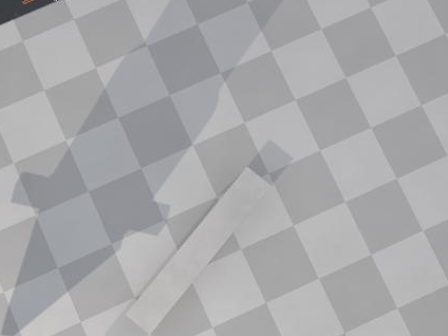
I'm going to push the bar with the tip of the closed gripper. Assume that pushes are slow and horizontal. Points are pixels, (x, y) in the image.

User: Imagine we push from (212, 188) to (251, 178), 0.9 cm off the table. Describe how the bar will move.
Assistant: It slides, and turns clockwise by about 10° (seen from above).
